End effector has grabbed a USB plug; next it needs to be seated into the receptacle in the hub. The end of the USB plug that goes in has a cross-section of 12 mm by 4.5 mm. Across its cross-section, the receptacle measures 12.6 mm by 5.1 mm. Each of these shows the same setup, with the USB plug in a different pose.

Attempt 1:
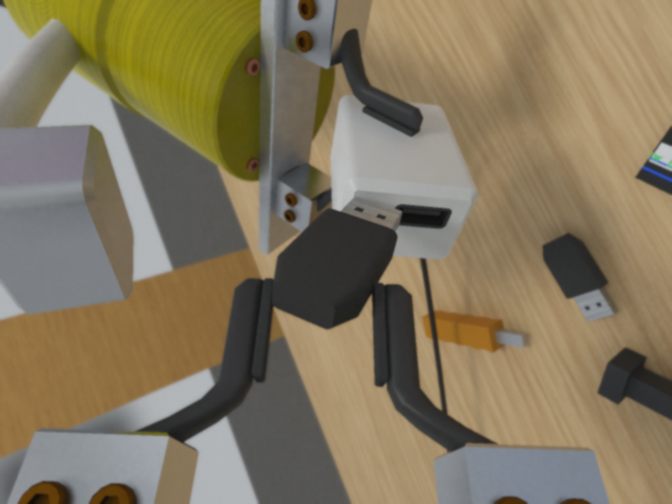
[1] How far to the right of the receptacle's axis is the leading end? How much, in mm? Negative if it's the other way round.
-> -10.2

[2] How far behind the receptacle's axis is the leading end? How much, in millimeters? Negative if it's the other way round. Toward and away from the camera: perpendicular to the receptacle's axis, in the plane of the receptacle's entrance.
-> -7.7

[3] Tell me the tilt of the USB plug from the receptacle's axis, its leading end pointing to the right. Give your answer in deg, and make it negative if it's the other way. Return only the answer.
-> 20.4

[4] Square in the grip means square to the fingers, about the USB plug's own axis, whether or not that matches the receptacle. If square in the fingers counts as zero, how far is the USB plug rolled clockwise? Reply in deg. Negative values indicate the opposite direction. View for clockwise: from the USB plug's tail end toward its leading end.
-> 5.5

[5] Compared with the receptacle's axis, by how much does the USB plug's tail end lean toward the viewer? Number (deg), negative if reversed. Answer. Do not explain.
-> 21.0
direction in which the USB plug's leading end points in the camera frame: [0.41, -0.48, 0.77]

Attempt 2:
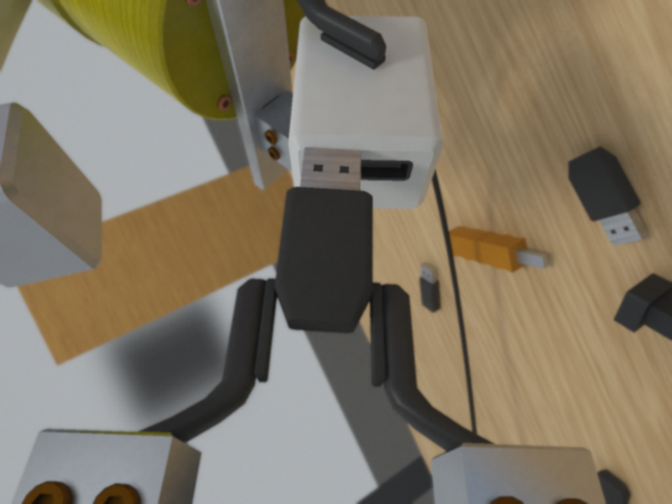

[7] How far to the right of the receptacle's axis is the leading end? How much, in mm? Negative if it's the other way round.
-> -10.3

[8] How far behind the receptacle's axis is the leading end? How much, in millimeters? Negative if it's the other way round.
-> -5.8

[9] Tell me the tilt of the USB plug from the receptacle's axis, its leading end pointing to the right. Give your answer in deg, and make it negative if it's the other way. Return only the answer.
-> 1.5

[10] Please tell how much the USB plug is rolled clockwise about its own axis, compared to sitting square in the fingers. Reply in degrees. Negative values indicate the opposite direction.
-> 0.0

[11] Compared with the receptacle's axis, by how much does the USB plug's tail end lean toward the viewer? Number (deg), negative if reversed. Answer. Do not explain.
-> 0.2
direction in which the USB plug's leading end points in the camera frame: [0.05, -0.88, 0.48]

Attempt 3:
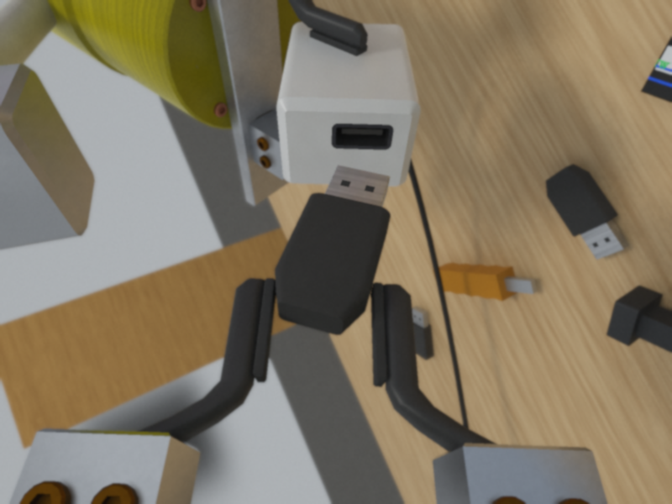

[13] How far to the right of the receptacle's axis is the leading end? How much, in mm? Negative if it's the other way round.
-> -0.2

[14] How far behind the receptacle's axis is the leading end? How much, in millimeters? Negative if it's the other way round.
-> 2.5

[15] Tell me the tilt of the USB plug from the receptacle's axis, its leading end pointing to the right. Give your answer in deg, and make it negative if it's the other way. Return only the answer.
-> 14.9

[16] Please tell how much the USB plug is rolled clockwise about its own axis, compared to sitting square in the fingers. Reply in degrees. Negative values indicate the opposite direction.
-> 0.0

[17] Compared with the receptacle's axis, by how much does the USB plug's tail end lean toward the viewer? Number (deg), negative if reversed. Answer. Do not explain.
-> 1.9
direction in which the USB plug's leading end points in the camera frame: [0.28, -0.73, 0.62]

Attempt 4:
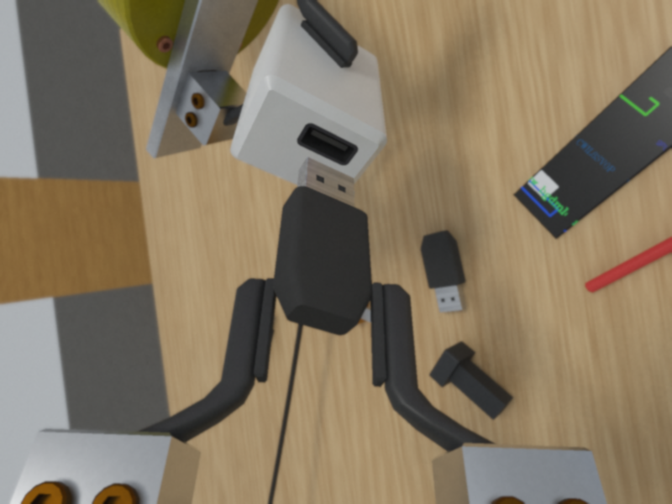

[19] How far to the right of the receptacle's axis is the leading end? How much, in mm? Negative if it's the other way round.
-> 0.0

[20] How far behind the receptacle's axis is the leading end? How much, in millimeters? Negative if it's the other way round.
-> 0.0

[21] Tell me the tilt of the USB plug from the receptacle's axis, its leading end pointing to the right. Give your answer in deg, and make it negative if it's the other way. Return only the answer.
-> -0.4

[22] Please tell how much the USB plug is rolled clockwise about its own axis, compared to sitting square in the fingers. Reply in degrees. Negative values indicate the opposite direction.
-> 27.5

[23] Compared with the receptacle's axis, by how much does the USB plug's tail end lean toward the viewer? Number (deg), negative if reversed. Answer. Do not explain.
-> -0.2
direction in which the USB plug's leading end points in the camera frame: [0.01, -0.76, 0.64]

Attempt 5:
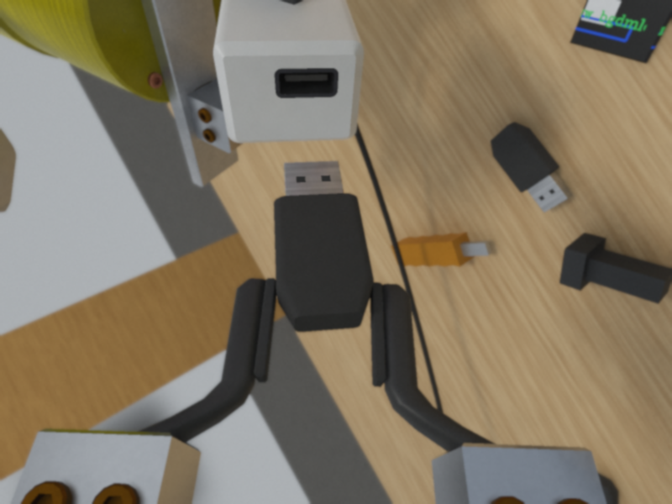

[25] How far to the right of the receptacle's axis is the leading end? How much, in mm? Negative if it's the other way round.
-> -1.6

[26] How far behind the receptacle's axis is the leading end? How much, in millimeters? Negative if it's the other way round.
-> 10.7

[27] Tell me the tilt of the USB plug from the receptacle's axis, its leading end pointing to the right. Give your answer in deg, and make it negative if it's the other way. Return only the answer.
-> 0.6

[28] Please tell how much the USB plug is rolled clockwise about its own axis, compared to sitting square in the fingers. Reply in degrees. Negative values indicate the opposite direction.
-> 0.4

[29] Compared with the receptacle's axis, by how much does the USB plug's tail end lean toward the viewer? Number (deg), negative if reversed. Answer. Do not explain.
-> -3.1
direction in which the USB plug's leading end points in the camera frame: [-0.11, -0.79, 0.60]

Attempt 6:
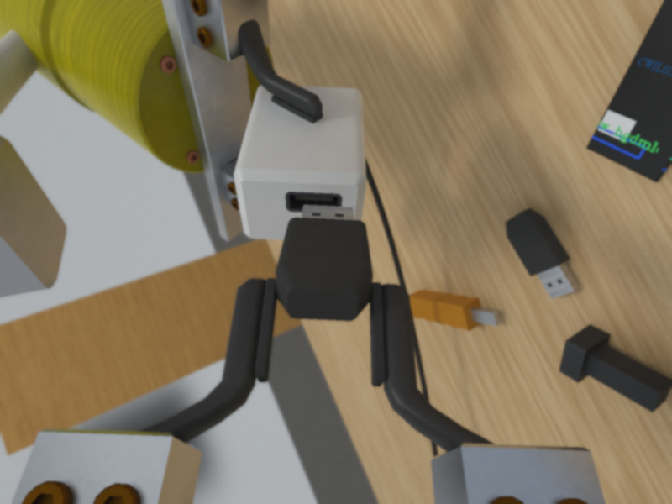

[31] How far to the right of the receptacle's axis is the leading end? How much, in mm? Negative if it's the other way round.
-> 3.7

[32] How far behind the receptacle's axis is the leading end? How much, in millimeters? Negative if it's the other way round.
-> -2.2

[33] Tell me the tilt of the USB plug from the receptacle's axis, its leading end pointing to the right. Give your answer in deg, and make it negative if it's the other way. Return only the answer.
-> 0.9

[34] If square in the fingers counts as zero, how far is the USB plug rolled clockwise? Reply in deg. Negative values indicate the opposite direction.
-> 0.1

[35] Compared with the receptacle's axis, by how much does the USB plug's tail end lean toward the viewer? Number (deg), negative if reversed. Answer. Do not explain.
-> 21.5
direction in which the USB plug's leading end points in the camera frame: [0.01, -0.47, 0.88]

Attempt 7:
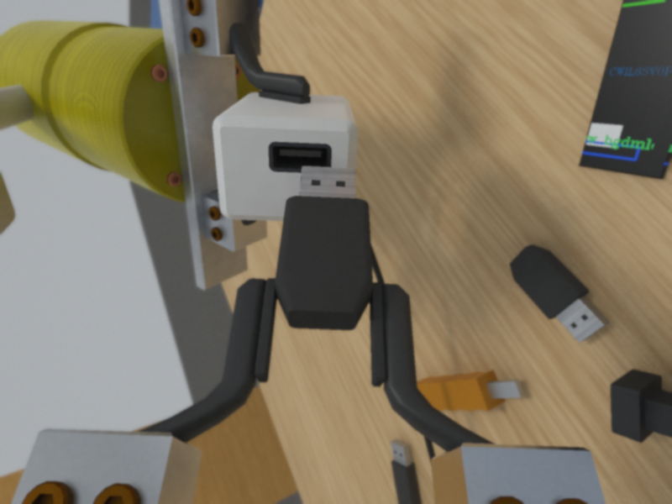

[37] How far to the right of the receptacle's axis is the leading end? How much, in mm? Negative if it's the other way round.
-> 6.9

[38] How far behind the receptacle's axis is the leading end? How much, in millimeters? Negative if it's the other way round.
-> 2.0

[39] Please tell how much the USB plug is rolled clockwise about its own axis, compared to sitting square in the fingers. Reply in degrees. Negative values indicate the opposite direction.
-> 0.0

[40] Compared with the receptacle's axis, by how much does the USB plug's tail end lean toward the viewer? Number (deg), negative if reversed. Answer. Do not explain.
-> -21.8
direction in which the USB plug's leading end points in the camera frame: [0.02, -0.76, 0.65]

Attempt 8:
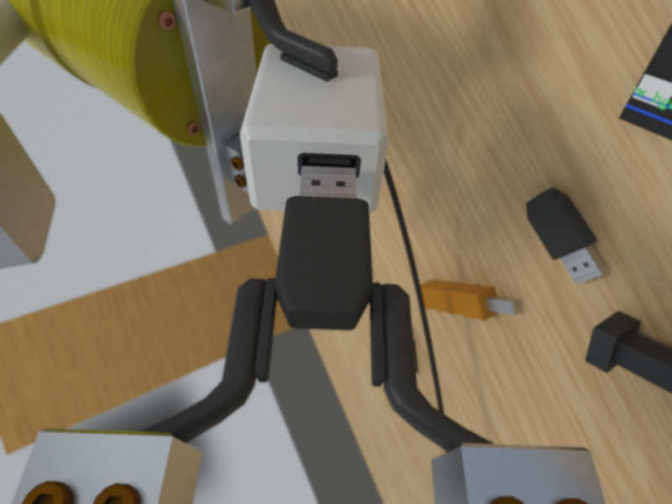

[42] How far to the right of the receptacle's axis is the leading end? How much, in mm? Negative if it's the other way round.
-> 0.0

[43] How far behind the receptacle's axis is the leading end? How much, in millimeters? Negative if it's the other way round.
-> 0.0

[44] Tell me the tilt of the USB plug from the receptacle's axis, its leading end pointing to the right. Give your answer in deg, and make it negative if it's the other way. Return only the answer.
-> 0.0

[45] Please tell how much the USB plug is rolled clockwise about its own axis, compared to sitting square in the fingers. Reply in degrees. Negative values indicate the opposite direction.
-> 0.0

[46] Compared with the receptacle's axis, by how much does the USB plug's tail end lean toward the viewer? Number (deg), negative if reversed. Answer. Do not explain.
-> 0.0
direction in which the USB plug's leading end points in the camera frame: [0.02, -0.76, 0.65]
